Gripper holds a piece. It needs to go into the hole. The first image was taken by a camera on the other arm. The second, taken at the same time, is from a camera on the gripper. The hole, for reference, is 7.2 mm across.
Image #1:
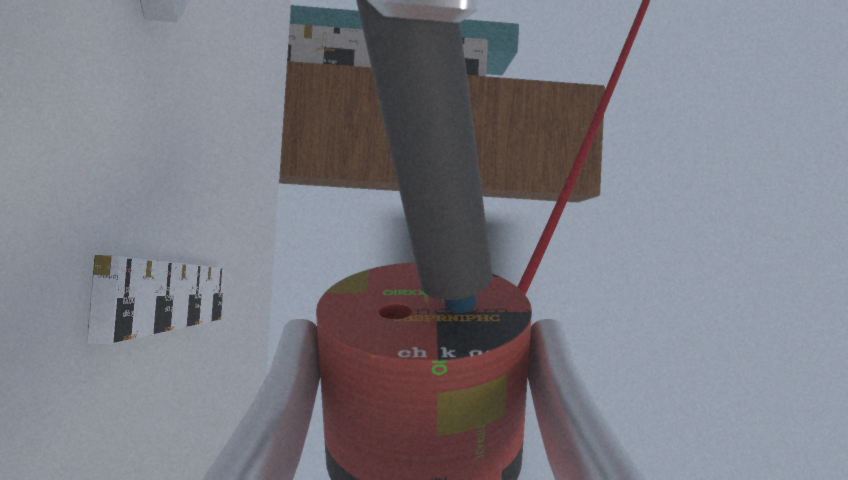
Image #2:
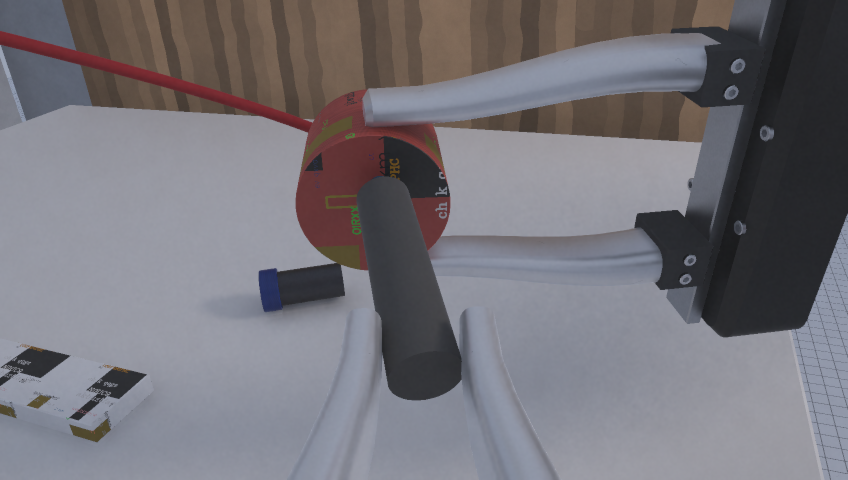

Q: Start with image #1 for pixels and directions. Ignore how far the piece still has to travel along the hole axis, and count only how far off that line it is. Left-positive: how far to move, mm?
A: 14.1 mm
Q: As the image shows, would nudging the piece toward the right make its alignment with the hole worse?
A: Yes
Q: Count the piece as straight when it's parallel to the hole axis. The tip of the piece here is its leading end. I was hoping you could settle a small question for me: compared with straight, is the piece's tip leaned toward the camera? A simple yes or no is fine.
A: No
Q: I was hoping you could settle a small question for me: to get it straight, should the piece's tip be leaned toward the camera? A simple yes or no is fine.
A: Yes
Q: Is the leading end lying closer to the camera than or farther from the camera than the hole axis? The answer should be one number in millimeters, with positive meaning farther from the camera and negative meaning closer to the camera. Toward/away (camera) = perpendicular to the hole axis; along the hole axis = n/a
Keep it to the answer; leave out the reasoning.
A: 1.3
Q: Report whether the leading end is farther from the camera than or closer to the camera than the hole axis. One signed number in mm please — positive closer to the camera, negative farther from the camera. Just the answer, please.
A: -1.3
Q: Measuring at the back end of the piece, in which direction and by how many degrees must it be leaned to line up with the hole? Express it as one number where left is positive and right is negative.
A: -10°
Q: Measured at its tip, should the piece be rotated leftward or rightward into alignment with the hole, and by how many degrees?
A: Leftward, 10°
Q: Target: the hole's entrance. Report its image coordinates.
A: [395, 310]
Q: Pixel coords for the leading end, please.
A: [461, 304]
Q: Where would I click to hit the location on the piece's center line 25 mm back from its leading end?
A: [442, 201]
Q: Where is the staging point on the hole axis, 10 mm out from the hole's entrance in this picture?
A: [394, 267]
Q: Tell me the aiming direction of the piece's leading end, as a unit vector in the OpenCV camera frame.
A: [0.17, 0.87, 0.47]
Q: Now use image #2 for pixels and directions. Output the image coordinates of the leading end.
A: [379, 184]
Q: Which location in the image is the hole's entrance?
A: [385, 224]
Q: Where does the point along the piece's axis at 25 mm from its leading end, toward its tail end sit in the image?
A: [393, 240]
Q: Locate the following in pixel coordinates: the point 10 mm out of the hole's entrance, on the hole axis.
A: [386, 241]
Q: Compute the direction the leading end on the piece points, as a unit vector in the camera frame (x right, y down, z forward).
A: [-0.19, -0.66, 0.73]
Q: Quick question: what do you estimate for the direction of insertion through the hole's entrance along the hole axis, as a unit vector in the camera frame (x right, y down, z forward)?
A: [-0.07, -0.53, 0.85]
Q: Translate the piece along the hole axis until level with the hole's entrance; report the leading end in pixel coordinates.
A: [379, 183]
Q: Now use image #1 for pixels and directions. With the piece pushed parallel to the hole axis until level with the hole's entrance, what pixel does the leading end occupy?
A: [460, 308]
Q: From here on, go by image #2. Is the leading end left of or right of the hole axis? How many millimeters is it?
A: 1.3 mm left
